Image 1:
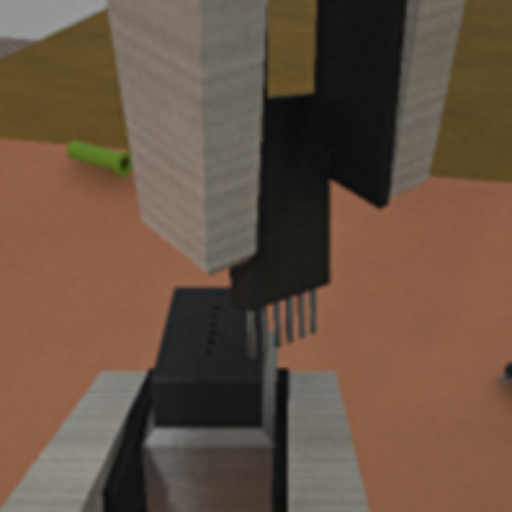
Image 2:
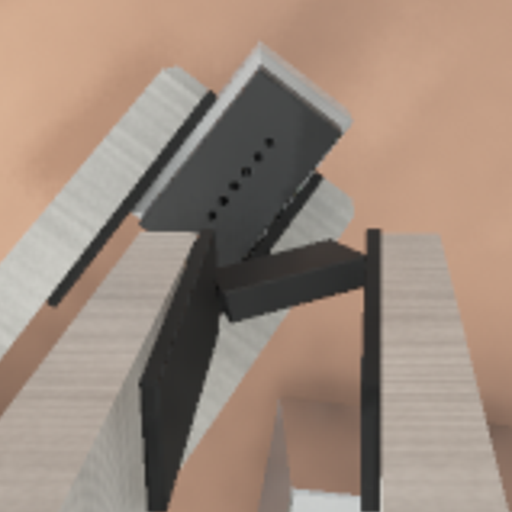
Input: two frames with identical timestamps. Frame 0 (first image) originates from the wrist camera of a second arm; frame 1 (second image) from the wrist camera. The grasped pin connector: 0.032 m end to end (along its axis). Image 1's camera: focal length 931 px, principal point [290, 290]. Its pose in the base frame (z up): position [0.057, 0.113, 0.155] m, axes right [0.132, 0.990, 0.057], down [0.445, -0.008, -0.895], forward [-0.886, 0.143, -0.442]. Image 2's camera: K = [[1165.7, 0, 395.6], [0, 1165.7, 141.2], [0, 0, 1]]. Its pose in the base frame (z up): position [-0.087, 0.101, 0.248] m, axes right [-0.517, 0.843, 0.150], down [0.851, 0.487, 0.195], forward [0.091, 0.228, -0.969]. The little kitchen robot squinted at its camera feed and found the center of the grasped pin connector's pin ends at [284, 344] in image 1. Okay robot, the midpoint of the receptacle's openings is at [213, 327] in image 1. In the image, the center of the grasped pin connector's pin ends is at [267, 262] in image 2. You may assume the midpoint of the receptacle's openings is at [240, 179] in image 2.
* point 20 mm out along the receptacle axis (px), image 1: [208, 193]
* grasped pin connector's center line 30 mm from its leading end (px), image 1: [278, 114]
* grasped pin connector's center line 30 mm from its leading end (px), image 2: [296, 286]
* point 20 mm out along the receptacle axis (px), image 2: [236, 212]
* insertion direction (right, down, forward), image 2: [-0.10, -0.16, 0.98]
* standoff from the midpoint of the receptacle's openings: 1 mm
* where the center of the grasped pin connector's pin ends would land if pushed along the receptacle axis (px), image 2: [267, 260]
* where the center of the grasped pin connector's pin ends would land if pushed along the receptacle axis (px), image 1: [284, 352]
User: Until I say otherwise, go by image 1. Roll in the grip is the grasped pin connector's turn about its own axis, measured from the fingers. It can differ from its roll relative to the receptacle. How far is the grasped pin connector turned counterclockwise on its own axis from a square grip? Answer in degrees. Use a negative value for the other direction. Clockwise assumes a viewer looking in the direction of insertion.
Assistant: 14
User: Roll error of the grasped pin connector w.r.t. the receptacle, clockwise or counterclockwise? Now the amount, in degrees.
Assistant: clockwise, 39 degrees
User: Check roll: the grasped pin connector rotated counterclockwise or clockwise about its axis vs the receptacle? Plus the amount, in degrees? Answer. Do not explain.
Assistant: clockwise, 39 degrees
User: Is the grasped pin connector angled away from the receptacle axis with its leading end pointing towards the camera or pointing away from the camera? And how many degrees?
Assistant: towards, 12 degrees
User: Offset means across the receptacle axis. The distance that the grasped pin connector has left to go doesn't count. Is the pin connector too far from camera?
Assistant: No
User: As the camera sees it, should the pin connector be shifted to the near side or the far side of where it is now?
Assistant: the far side
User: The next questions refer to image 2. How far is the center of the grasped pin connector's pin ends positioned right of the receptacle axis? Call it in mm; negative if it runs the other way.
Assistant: 3
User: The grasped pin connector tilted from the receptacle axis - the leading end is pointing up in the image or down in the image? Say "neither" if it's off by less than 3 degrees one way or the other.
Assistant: down
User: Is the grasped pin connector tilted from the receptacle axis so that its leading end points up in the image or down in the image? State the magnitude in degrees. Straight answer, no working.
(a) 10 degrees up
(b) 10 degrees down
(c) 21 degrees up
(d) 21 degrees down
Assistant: b
